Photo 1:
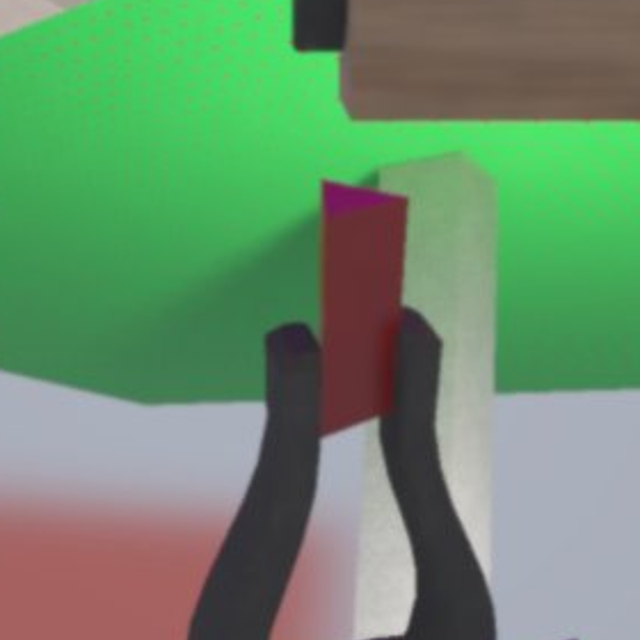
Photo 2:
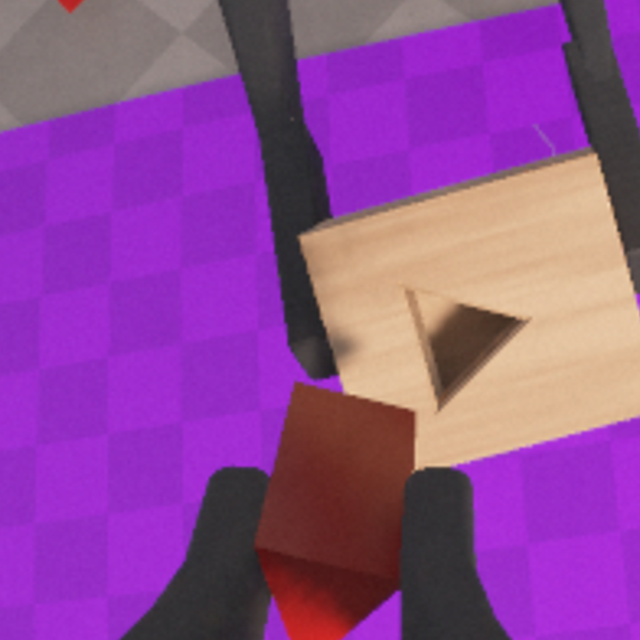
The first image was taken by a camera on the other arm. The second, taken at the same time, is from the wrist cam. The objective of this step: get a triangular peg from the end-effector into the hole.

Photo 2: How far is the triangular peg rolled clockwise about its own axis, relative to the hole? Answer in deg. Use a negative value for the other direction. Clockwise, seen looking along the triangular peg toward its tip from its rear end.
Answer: 1.2
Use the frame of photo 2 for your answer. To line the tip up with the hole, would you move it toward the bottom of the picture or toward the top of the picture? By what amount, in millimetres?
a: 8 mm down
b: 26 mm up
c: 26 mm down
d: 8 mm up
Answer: d
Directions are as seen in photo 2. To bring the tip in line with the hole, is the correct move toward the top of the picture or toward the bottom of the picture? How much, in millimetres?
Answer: 8 mm up
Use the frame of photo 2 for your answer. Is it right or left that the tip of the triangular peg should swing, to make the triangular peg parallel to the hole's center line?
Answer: Right
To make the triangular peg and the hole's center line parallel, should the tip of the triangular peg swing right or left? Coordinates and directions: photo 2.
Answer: Right
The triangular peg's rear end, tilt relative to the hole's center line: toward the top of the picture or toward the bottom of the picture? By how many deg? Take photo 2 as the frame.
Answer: 12.7 degrees down
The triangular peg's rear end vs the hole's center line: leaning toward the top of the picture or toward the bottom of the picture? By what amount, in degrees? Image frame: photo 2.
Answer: 12.7 degrees down
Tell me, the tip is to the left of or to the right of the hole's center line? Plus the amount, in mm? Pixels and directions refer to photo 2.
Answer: 12 mm left
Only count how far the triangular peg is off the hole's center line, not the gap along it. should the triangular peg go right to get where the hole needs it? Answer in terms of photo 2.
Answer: yes
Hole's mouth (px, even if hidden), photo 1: (454, 108)
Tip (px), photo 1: (351, 197)
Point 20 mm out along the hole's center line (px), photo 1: (448, 253)
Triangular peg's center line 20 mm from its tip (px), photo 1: (347, 317)
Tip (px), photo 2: (347, 427)
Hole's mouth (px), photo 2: (454, 339)
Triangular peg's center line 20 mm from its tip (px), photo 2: (334, 510)
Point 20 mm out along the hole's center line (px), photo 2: (443, 368)
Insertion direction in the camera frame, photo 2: [0.07, -0.14, 0.99]
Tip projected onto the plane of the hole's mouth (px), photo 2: (361, 405)
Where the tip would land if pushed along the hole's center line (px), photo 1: (352, 105)
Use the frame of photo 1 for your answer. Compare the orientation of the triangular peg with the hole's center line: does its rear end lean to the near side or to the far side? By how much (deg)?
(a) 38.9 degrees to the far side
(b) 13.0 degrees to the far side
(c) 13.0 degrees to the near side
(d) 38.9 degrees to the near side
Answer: b
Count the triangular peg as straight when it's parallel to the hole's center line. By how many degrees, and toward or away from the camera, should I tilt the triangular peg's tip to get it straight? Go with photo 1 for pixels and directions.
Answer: 13.0 degrees, away from the camera.
